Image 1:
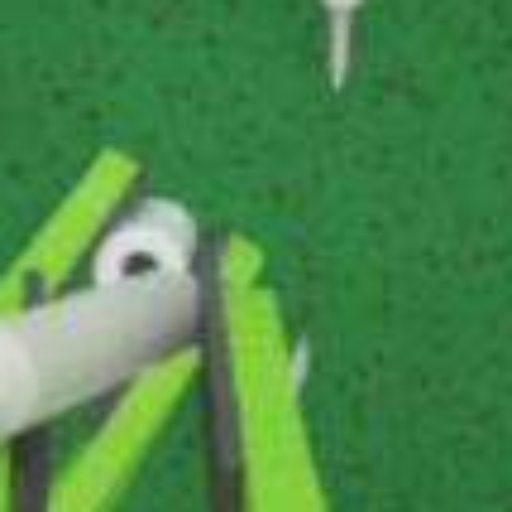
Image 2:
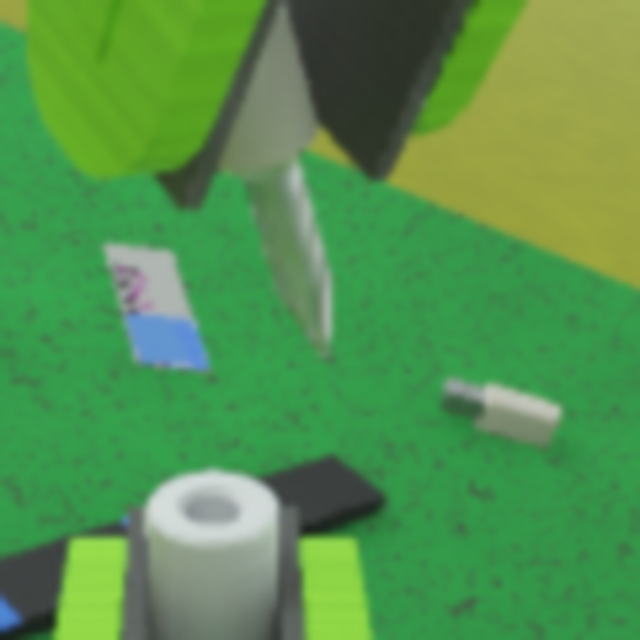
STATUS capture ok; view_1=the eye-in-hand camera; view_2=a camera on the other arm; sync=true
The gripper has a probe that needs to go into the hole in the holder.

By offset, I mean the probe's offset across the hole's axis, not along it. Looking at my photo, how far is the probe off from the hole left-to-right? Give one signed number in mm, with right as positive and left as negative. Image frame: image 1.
+11.7 mm

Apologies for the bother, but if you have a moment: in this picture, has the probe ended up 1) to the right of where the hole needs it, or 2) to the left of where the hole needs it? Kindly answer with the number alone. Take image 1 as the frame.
1

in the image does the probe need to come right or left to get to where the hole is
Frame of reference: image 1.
left

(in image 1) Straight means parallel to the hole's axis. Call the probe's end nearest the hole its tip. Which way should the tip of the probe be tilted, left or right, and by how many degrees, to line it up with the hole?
Left, 16.2 degrees

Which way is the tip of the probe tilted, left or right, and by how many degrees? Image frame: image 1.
Right, 16.2 degrees

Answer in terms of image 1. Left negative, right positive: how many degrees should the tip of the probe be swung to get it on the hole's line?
-16.2°

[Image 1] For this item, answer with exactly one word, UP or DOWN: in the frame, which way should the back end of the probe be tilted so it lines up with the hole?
DOWN

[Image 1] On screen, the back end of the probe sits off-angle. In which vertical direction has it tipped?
Up

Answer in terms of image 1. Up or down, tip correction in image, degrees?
Up 4.1°
